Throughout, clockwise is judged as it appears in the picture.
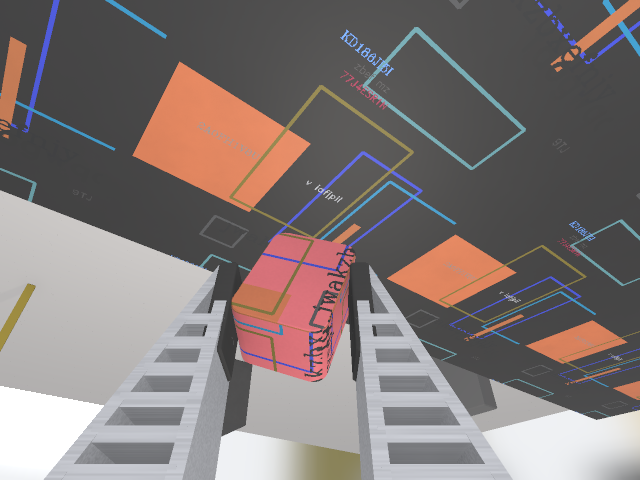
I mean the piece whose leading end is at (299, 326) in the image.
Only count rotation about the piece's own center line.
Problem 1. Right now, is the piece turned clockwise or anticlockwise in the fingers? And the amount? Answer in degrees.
Clockwise, 18 deg
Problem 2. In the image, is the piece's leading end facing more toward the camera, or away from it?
Away
